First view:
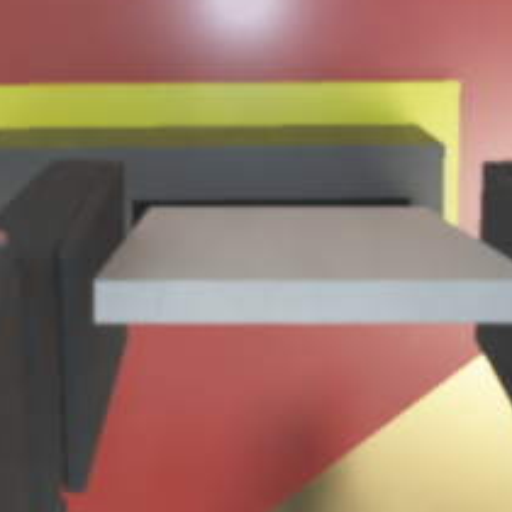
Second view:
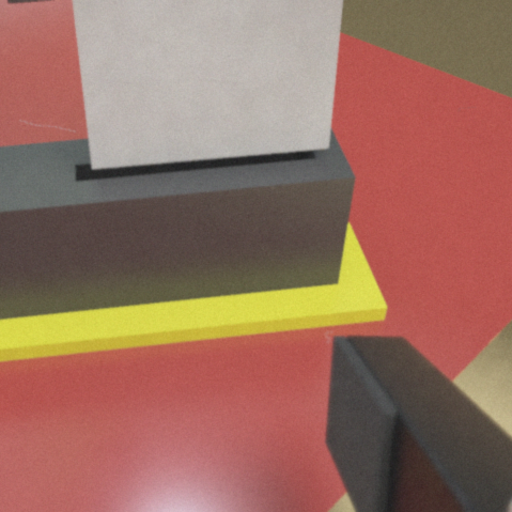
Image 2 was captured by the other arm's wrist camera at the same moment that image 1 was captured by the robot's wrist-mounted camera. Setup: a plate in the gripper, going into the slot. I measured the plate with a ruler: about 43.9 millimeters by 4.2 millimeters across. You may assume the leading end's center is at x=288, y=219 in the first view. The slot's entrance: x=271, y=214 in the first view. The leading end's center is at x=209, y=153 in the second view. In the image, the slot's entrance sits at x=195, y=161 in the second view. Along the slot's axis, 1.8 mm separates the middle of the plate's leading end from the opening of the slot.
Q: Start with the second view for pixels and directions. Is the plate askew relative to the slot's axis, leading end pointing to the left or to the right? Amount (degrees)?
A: 0.6° right
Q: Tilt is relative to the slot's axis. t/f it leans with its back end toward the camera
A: false
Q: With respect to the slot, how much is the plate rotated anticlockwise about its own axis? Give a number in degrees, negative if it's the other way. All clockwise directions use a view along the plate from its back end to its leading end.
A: -0.6
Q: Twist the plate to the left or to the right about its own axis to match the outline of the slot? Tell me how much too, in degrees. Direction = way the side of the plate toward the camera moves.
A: 0.6° right
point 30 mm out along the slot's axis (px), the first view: x=277, y=262
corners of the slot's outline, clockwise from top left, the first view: x=131, y=200, x=410, y=197, x=410, y=229, x=132, y=232
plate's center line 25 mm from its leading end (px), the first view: x=296, y=242
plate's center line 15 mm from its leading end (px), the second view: x=209, y=78
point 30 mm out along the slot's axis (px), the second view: x=193, y=9
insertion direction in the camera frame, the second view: [0.04, 0.74, 0.68]
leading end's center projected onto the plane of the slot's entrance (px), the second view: x=209, y=161
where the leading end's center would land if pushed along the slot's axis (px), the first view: x=287, y=217
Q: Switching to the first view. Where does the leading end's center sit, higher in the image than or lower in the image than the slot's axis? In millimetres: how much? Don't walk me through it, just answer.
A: 0 mm
